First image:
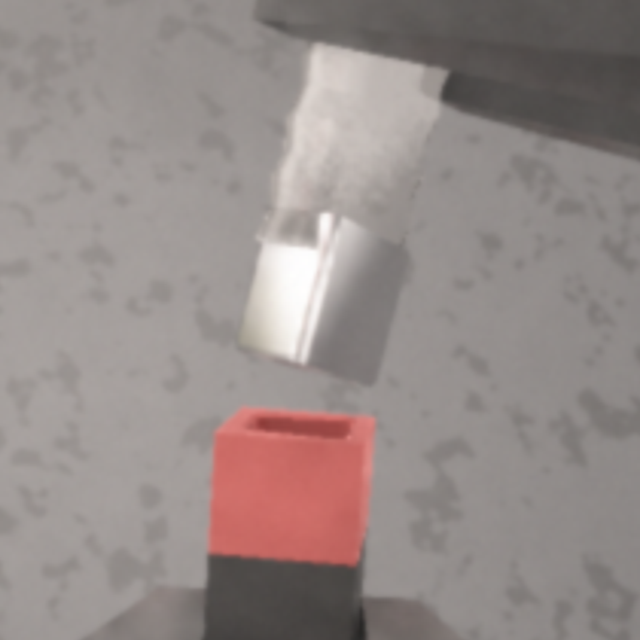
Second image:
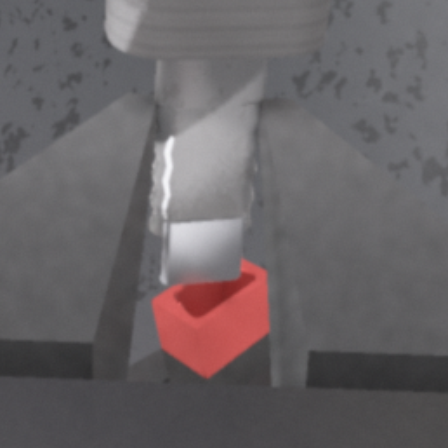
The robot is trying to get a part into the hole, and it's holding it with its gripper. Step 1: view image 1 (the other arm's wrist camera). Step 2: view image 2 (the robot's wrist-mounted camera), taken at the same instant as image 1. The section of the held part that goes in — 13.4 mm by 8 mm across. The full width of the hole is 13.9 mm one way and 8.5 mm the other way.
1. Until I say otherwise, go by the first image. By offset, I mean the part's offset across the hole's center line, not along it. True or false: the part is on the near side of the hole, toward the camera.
True
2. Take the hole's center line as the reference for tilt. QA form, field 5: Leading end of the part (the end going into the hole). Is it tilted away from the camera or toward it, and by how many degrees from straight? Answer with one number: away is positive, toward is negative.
-8.0°
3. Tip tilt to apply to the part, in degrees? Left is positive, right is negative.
-10.9°
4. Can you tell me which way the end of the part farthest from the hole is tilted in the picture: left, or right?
Right
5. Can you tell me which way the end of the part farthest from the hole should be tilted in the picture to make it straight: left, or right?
Left
